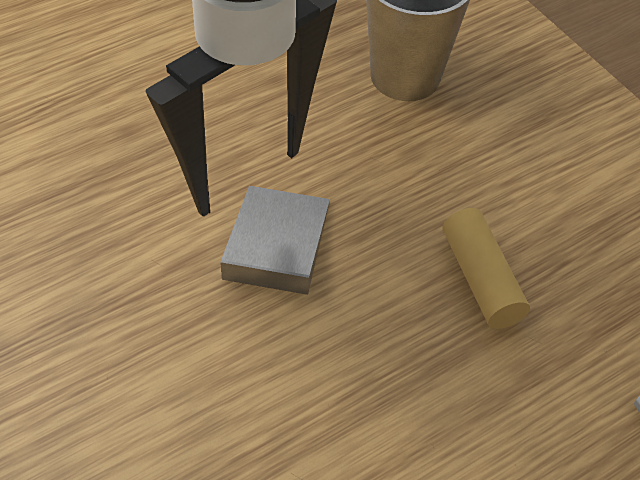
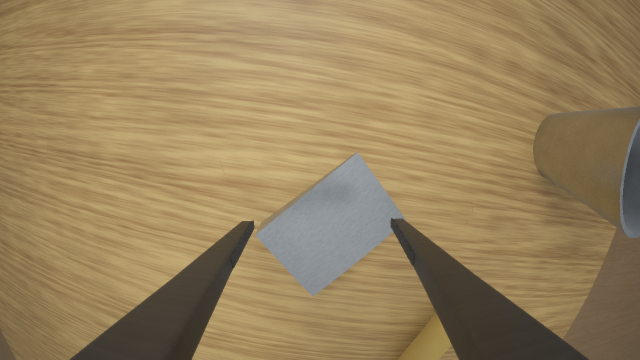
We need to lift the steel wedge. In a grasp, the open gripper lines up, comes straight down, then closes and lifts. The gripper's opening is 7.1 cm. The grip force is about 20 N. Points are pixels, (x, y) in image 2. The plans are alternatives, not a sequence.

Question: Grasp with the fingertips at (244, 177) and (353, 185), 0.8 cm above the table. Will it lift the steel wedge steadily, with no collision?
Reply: No

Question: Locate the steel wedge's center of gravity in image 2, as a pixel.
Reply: (321, 234)

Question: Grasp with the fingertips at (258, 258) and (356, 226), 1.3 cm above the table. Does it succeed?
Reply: No.
